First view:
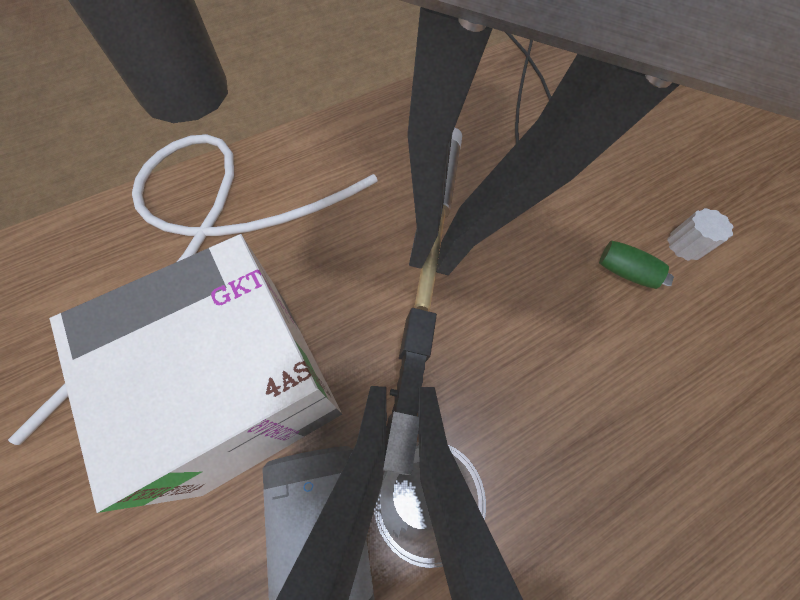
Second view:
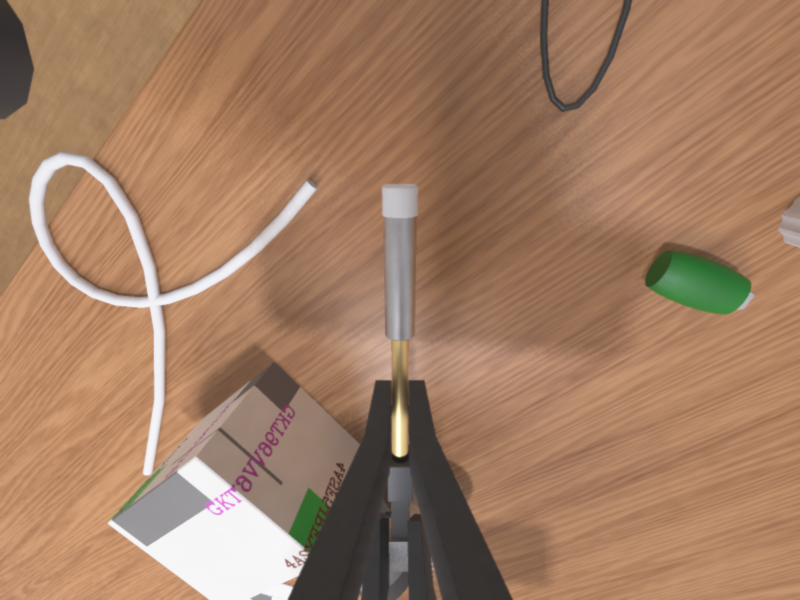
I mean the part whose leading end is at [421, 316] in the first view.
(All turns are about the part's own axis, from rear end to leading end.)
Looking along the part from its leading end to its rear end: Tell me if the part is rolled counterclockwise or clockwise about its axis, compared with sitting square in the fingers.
Counterclockwise
